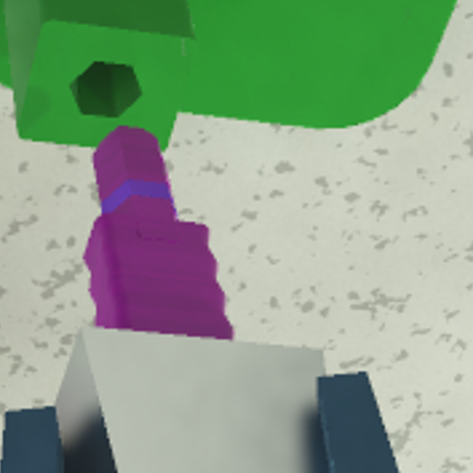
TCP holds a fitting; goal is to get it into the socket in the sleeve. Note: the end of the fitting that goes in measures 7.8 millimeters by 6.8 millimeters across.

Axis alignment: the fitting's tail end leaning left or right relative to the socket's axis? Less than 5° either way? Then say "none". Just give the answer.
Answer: none

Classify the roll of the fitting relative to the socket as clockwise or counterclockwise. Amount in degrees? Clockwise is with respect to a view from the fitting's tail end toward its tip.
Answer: Clockwise, 2°

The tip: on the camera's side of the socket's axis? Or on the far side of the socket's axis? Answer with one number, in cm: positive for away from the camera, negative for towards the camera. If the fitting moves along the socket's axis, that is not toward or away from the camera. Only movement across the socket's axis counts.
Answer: -0.07

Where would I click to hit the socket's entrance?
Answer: (106, 89)

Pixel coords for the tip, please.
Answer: (125, 143)

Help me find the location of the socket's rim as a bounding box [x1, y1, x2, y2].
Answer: [70, 61, 141, 117]

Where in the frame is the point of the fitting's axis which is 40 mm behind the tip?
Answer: (185, 431)

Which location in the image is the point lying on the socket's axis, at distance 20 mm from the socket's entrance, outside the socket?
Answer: (126, 210)

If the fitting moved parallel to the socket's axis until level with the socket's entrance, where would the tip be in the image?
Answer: (114, 82)

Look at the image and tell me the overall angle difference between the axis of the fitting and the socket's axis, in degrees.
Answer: 1°
